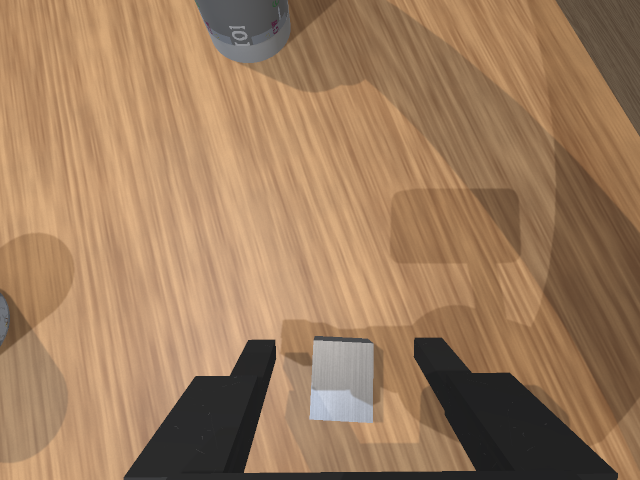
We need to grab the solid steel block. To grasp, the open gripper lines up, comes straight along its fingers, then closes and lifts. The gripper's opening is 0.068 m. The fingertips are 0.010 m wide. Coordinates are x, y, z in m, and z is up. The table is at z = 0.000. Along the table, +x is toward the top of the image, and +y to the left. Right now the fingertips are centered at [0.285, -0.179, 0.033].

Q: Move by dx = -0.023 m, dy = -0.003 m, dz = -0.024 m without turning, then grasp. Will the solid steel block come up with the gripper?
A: Yes
